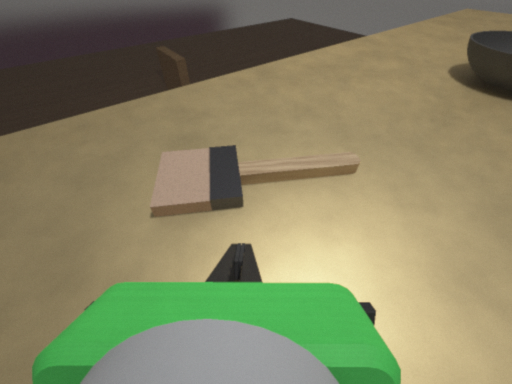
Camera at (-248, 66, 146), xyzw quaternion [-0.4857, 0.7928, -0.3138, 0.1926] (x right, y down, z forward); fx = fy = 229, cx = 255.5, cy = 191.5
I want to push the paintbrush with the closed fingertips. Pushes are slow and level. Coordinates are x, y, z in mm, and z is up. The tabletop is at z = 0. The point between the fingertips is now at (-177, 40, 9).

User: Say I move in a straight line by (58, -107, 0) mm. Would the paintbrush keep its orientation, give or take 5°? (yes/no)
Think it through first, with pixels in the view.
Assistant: The push goes from (241, 251) to (317, 156).
In the view, it goes mostly up.
The center of mass is at (233, 173).
The push's line passes right of the center of mass.
Pushing up, right of the center of mass, turns it counterclockwise.
Answer: no
